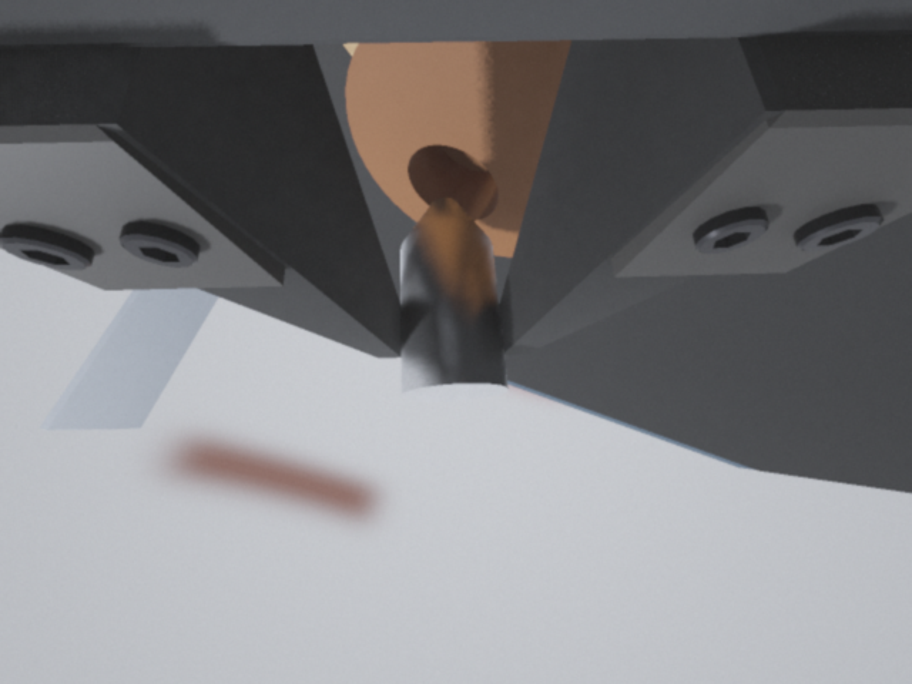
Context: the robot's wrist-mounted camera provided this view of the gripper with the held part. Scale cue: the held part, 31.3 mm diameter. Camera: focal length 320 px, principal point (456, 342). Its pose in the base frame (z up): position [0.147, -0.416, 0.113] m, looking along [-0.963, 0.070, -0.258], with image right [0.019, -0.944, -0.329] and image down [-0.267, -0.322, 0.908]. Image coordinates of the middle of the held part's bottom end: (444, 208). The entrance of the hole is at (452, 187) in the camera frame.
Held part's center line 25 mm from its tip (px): (447, 269)
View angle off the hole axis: 51 degrees
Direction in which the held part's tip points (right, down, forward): [-0.06, -0.95, 0.31]
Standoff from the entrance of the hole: 7 mm
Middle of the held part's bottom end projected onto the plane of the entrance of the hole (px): (450, 193)
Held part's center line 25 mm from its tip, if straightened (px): (419, 266)
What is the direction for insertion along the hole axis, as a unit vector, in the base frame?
[0.00, 0.00, -1.00]
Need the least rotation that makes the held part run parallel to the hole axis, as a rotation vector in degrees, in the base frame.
[-22, -3, 0]
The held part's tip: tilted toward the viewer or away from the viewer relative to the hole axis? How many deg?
9 degrees away
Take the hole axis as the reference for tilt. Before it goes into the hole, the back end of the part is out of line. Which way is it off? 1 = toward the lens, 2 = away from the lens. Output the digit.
1
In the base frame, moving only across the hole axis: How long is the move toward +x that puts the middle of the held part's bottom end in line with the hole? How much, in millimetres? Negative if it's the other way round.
3
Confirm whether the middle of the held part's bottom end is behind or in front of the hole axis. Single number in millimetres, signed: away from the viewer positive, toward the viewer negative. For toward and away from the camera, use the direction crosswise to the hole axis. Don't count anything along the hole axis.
3
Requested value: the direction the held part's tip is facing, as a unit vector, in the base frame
[-0.05, 0.38, -0.92]
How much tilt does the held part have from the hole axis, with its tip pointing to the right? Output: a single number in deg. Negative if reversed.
-21
